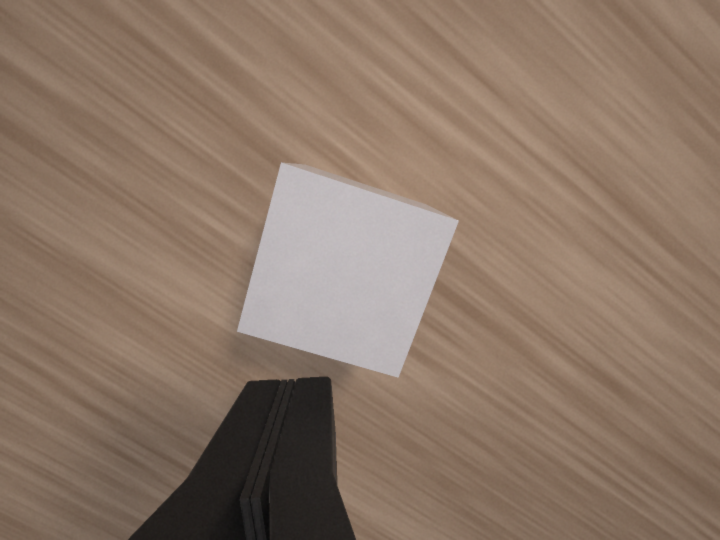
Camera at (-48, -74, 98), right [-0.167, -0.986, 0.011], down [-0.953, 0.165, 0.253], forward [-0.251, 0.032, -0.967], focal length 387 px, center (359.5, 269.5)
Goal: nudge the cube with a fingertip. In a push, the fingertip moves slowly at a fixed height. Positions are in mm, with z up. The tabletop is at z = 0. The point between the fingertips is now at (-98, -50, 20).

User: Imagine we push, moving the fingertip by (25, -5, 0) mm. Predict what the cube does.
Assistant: It slides, and turns clockwise by about 5° (seen from above).
